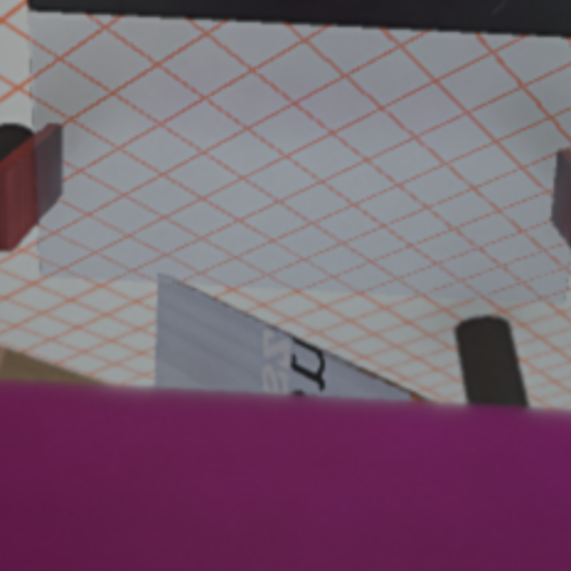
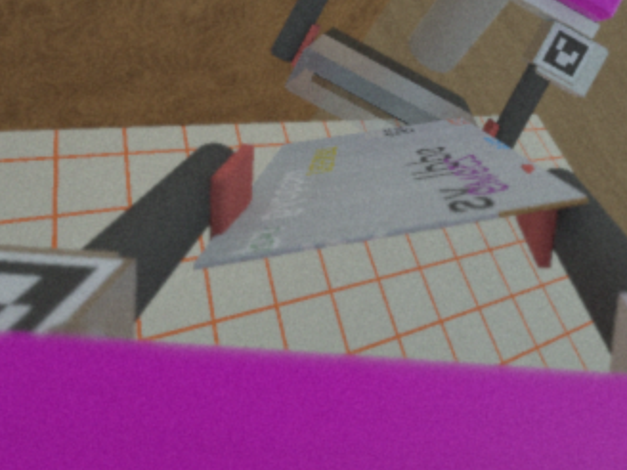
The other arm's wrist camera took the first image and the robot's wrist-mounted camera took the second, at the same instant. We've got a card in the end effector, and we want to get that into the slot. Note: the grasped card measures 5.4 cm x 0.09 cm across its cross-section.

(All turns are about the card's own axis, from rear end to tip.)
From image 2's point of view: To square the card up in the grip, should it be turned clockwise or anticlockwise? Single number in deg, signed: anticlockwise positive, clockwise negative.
-12
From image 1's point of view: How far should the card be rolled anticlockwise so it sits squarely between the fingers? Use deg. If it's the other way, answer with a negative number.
12
